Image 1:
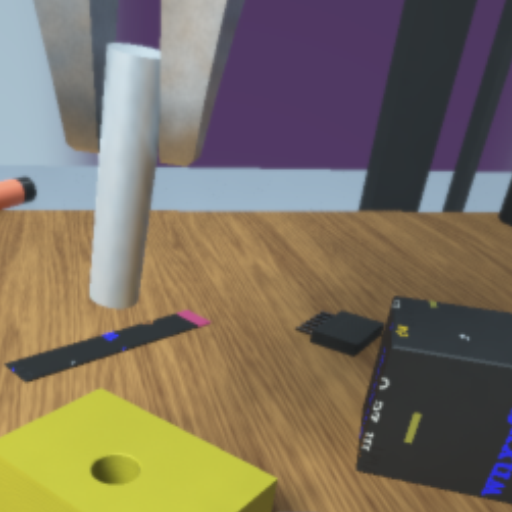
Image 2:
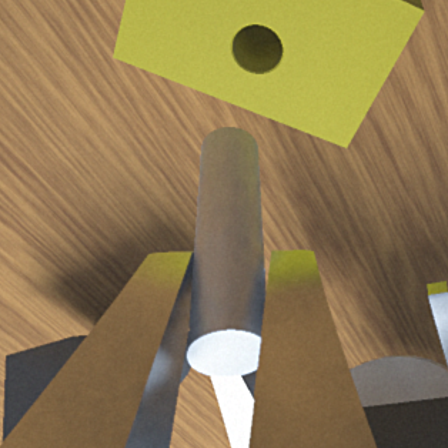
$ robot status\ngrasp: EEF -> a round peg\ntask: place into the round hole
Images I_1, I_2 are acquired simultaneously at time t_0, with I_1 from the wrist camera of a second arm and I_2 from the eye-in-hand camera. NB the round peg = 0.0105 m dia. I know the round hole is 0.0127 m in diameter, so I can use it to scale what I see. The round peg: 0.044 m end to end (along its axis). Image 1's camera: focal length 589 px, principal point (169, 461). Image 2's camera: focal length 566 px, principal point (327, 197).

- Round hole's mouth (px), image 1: (116, 468)
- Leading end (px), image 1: (114, 296)
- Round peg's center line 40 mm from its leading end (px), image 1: (136, 77)
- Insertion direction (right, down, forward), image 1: [-0.04, 0.80, 0.60]
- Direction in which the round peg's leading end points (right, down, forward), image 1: [-0.16, 0.73, 0.66]
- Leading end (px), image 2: (230, 150)
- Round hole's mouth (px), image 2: (257, 49)
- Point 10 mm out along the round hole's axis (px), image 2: (252, 67)
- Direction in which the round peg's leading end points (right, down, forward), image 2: [-0.12, -0.66, 0.74]
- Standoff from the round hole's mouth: 0.0458 m
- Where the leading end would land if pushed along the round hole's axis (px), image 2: (257, 46)
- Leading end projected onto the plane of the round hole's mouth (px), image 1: (117, 466)

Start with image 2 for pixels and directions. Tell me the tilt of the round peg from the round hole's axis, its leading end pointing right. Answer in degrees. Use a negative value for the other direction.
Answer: -8

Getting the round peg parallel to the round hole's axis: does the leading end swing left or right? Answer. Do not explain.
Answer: Right

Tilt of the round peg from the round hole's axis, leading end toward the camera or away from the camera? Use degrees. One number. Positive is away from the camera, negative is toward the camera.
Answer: 0

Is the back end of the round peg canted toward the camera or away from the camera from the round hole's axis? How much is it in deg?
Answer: 0°

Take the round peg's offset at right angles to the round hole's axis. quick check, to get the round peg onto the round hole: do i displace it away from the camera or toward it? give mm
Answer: away from the camera, 0.8 mm

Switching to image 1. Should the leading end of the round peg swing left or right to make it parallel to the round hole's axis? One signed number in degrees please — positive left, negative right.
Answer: -6

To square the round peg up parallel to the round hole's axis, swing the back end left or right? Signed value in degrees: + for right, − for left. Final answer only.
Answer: -6

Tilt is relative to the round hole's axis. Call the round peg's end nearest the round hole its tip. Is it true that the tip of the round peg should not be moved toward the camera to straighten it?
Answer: No
